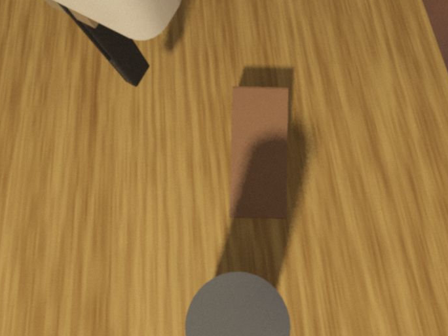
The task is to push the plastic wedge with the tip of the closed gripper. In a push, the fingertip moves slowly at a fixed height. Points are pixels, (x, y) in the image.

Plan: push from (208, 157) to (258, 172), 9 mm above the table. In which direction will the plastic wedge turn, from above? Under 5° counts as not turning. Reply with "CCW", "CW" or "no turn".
CCW

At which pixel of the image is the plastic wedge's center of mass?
(258, 139)
